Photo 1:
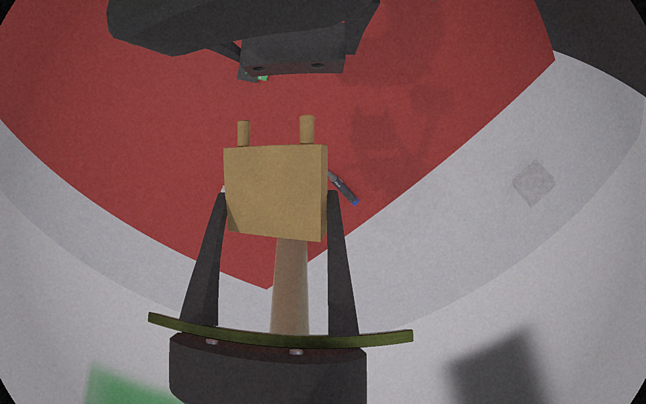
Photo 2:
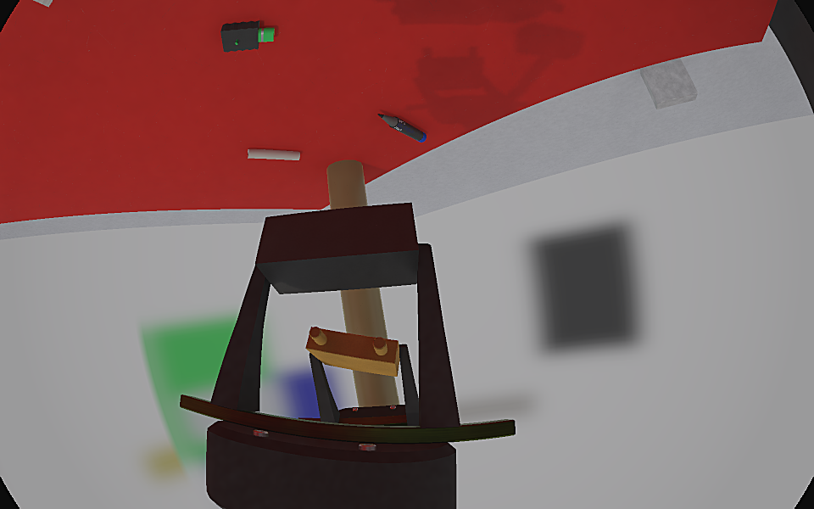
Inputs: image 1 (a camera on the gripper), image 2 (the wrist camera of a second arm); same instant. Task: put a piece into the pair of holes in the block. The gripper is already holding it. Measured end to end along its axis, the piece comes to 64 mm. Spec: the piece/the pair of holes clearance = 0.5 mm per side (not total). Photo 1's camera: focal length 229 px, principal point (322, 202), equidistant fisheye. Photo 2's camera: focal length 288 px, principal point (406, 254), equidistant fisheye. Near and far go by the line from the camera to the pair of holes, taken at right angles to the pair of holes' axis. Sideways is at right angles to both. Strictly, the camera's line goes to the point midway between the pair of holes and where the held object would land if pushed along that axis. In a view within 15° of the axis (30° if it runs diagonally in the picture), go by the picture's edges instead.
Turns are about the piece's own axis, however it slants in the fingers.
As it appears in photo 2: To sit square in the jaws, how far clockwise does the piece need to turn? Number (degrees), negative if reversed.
-13
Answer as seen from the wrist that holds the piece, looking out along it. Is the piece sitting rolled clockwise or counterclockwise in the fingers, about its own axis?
counterclockwise
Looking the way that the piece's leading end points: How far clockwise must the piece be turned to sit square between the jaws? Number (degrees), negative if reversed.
13
